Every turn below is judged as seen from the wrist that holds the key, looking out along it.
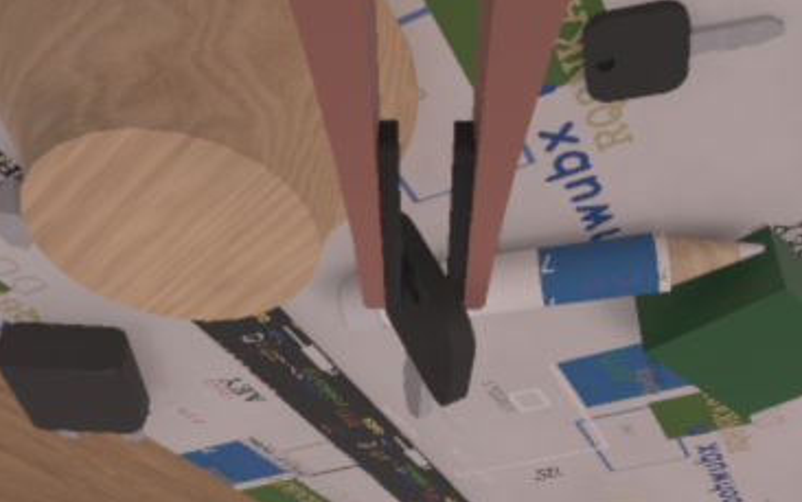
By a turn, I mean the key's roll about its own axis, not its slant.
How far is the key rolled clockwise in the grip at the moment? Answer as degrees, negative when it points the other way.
-27
